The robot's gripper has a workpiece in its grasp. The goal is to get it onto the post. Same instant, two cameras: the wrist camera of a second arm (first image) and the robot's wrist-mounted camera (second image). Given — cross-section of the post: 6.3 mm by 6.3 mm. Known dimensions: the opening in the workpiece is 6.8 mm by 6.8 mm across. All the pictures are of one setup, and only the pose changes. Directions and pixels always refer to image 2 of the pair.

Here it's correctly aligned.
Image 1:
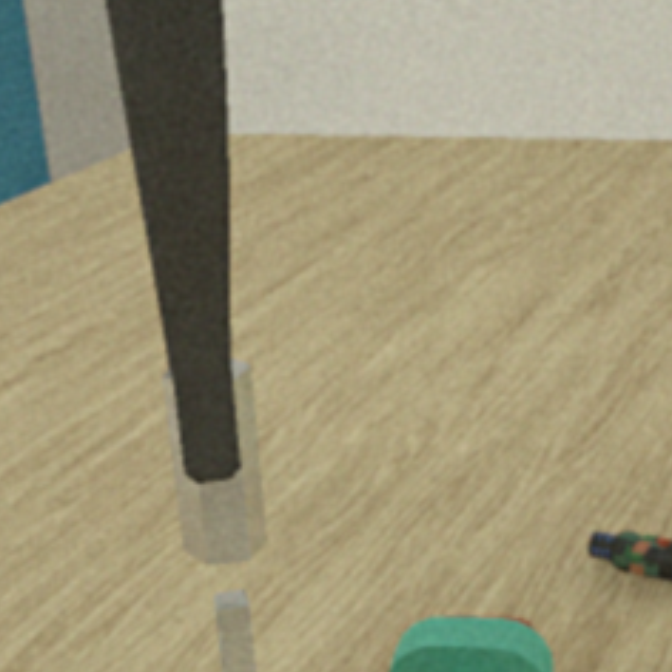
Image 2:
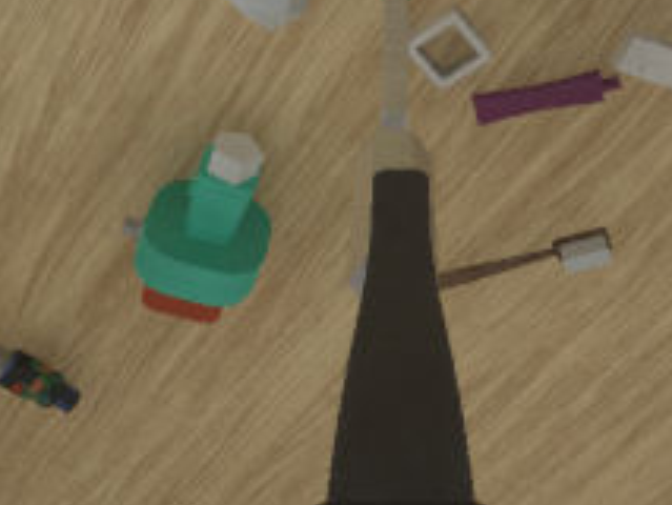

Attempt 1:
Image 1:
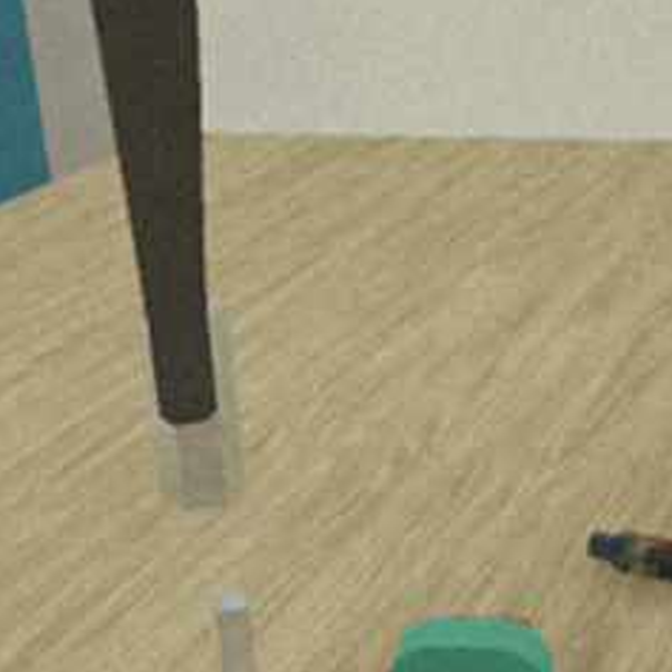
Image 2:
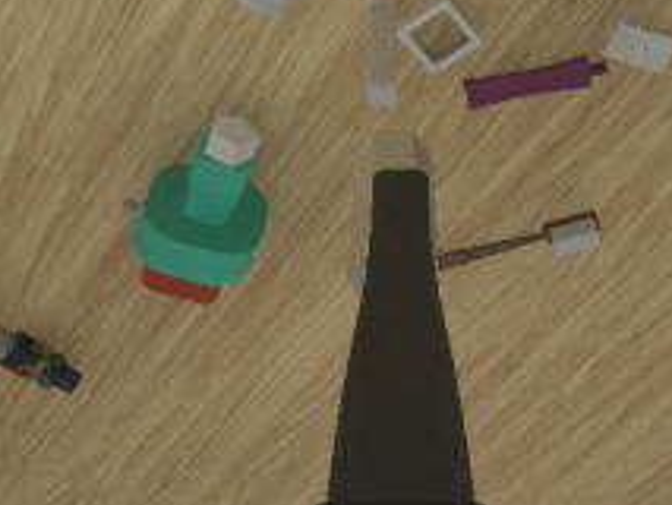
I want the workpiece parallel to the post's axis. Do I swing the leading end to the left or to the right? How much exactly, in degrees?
0°
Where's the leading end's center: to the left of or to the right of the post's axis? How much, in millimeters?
right, 3.0 mm
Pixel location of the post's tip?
(381, 96)
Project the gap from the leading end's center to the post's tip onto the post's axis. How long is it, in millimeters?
21.4 mm

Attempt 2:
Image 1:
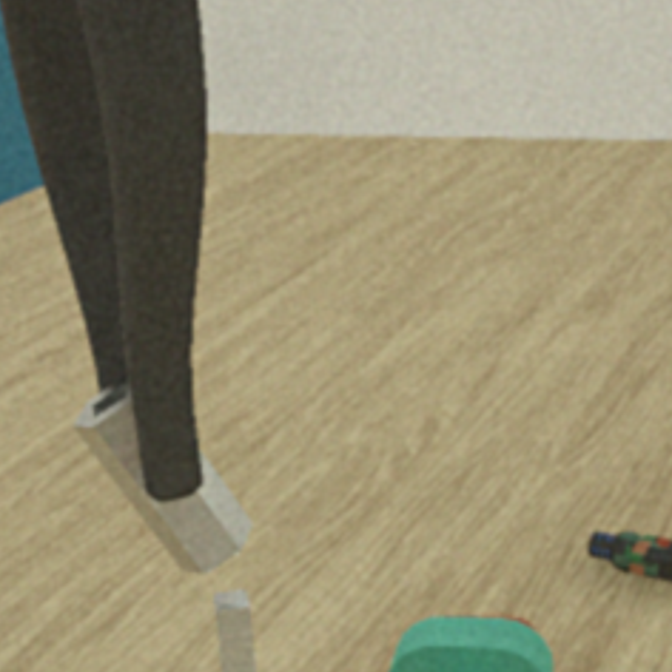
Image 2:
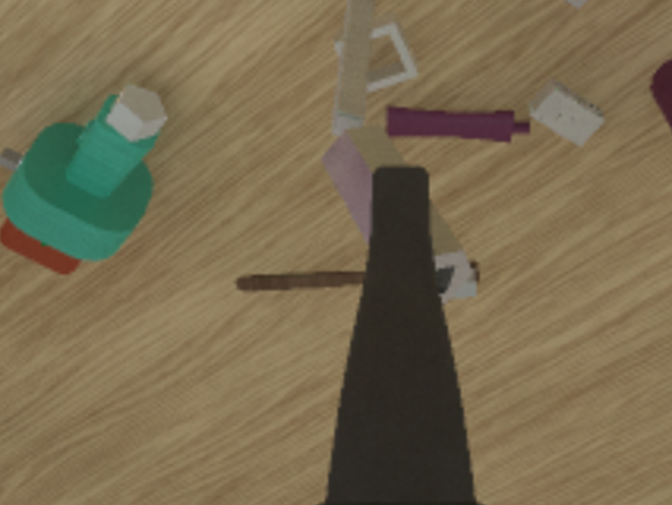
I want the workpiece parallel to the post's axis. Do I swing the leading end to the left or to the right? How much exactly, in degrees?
right, 27°
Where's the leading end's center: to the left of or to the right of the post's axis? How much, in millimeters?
right, 2.1 mm
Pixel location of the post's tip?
(347, 127)
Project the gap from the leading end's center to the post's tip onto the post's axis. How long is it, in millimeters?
12.1 mm
